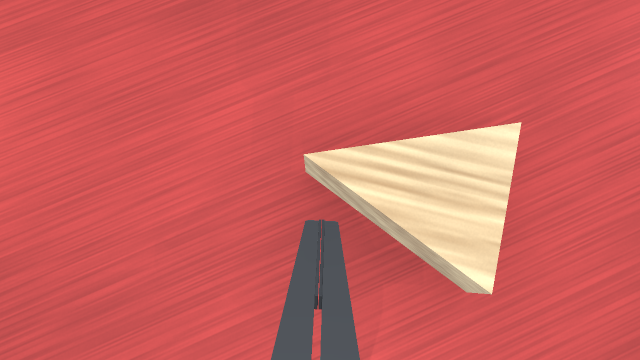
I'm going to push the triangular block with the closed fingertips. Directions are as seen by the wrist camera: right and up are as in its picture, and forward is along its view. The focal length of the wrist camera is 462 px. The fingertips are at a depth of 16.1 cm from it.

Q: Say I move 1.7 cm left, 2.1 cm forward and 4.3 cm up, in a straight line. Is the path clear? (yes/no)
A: no

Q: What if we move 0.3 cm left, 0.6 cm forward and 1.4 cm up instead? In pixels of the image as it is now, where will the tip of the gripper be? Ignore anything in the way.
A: [313, 183]

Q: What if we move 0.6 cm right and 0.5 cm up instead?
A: [337, 209]

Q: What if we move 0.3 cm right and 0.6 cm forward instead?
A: [329, 224]
